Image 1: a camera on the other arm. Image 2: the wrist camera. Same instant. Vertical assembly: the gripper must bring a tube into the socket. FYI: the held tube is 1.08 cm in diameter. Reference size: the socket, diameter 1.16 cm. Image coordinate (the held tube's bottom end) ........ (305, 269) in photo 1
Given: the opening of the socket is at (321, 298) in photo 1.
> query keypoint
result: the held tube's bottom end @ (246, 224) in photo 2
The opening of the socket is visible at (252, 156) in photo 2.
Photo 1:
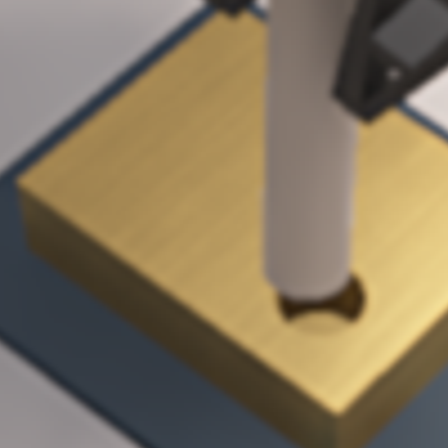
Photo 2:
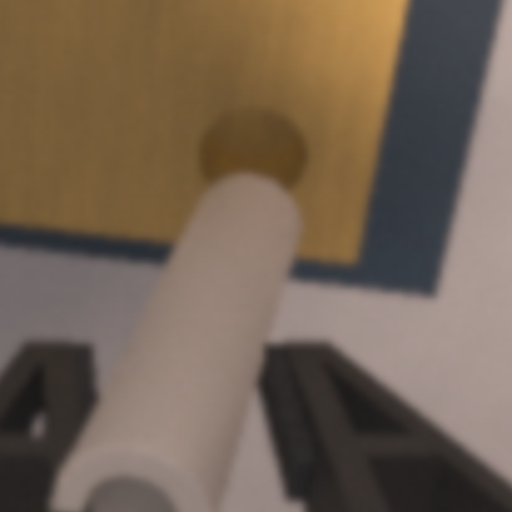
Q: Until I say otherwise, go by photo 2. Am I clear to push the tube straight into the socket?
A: Not yet. Swing the tube's back end 6° right and 11° away from the camera, pivoting on its leading end. Move the tube 0.3 cm toward the camera. Then guide it straight in.

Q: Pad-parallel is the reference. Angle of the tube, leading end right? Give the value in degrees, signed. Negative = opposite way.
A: 16
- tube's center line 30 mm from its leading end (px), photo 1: (313, 68)
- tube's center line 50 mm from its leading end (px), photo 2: (160, 444)
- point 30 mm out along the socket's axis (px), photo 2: (244, 308)
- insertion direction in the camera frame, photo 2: [0.17, -0.51, 0.84]
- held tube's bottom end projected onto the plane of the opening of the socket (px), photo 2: (249, 182)
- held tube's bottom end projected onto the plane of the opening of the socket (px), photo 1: (305, 313)

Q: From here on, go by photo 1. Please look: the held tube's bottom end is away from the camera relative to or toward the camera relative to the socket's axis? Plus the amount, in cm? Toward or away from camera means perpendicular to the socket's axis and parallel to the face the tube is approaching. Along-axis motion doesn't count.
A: toward, 0.2 cm

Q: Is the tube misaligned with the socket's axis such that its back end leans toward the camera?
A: no

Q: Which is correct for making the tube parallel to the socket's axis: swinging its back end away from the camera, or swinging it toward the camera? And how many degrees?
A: toward, 12°
